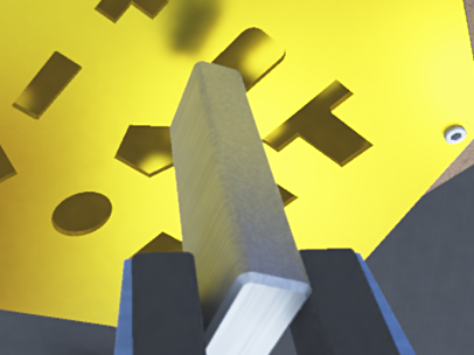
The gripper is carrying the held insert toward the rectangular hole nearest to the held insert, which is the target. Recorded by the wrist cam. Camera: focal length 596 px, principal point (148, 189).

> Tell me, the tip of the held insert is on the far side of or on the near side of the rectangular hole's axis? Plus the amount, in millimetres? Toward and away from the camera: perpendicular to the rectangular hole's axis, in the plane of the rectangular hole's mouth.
near side, 3 mm
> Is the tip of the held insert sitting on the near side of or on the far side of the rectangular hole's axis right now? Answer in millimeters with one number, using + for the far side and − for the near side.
-3
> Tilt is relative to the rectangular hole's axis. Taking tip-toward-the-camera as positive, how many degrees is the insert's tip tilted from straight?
-8 degrees
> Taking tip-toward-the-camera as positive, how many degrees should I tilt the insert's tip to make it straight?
8 degrees
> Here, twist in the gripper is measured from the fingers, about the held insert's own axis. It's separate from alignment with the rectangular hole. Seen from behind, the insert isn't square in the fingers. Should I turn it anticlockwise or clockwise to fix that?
anticlockwise
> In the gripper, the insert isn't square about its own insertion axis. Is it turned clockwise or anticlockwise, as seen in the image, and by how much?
clockwise, 18°
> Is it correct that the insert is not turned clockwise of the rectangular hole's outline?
Yes
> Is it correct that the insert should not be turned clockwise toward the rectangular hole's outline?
No
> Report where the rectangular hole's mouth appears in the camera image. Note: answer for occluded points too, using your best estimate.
(239, 68)
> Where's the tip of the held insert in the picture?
(203, 101)
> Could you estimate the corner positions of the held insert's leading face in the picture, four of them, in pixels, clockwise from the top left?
(198, 61), (237, 72), (208, 137), (172, 127)
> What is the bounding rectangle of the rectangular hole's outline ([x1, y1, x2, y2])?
[194, 27, 286, 105]
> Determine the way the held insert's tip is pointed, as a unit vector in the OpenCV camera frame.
[-0.03, -0.61, 0.79]
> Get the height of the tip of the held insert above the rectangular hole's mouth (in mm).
13 mm
